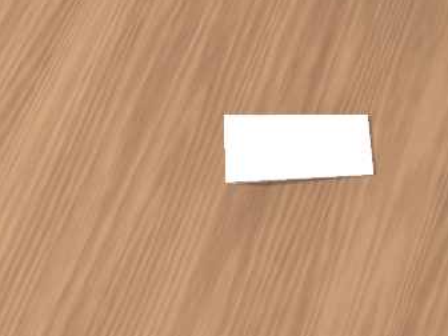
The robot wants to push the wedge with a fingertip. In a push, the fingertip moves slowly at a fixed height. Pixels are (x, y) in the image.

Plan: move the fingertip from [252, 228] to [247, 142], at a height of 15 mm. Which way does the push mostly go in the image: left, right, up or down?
up

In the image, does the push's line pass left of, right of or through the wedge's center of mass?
Left of it

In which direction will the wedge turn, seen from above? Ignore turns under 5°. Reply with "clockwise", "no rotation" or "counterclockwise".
clockwise
